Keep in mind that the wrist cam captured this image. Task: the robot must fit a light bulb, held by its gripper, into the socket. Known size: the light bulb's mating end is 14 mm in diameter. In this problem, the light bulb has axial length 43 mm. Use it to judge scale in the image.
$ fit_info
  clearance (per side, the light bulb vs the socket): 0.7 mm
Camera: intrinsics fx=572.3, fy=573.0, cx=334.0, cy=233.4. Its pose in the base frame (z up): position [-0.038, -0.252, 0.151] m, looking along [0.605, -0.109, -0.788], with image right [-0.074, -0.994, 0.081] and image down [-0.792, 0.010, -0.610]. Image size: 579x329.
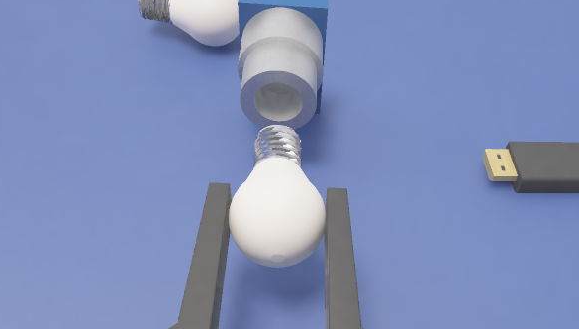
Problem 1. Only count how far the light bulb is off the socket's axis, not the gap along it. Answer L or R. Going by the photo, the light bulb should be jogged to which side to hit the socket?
L

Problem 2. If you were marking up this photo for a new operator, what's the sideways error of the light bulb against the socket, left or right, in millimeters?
Right, 0.6 mm

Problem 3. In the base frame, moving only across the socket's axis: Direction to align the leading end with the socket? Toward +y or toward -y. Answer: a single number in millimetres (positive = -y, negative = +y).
-0.7

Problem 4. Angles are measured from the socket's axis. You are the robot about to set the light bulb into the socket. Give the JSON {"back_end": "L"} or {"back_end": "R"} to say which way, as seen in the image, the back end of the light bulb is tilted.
{"back_end": "R"}

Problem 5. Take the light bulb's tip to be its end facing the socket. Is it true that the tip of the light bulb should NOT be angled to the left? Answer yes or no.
yes

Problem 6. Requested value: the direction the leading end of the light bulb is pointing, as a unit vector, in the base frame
[1.00, -0.01, 0.00]

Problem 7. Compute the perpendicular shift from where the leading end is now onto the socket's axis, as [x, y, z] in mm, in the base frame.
[0.0, 0.7, -0.4]
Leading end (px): x=277, y=141
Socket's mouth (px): x=278, y=102
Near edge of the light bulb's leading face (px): x=279, y=124
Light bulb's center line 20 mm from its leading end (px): x=277, y=190
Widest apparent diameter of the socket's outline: 49 px
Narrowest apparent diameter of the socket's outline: 38 px
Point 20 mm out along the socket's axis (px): x=275, y=146
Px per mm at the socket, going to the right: 3.1
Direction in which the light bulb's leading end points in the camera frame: [-0.06, -0.79, 0.61]
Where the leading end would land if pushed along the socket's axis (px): x=280, y=101
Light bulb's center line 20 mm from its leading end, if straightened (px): x=274, y=190
